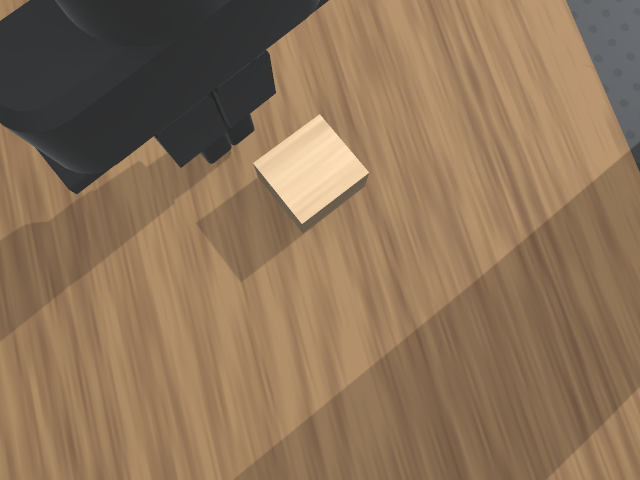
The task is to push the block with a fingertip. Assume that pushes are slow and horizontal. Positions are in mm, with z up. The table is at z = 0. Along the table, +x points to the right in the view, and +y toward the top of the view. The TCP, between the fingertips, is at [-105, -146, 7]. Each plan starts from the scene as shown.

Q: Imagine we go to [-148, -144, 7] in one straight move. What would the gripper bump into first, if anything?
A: Nothing

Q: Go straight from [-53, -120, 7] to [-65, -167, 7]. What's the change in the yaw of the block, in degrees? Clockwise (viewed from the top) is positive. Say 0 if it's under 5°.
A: -29

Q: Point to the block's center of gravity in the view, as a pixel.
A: [311, 175]

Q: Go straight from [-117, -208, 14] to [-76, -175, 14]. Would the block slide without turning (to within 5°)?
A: Yes.

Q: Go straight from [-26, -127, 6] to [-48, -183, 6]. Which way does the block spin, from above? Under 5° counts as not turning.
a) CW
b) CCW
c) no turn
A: a
